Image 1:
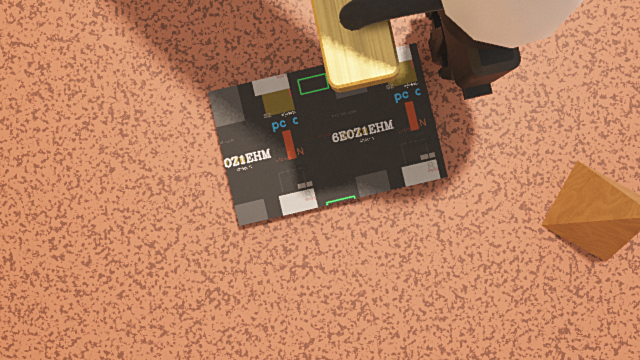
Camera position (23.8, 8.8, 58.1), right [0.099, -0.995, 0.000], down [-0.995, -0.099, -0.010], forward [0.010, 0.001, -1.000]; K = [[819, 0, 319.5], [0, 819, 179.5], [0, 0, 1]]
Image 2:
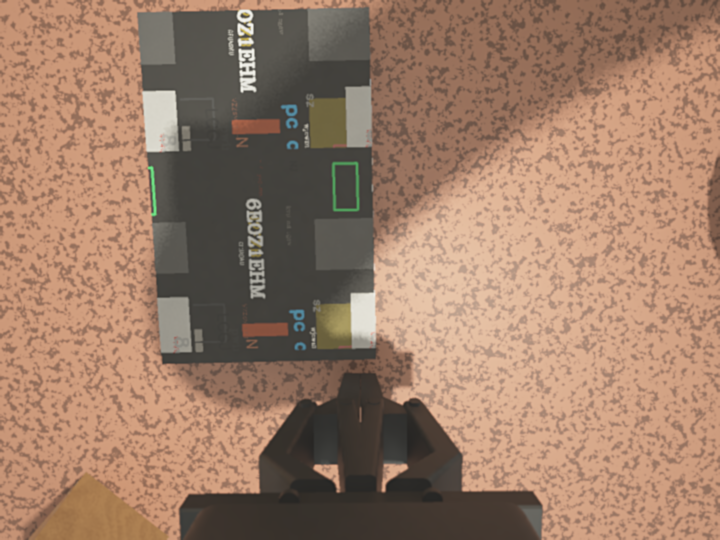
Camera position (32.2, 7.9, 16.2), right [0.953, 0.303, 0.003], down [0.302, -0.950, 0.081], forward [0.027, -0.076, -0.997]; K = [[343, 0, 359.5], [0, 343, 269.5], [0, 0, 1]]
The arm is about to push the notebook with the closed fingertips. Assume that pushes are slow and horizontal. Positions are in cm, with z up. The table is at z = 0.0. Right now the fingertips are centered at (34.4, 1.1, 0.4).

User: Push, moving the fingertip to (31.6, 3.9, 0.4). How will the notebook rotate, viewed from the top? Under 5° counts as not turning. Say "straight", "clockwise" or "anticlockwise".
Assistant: straight

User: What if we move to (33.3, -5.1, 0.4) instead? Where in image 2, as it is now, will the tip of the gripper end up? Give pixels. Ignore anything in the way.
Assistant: (299, 502)
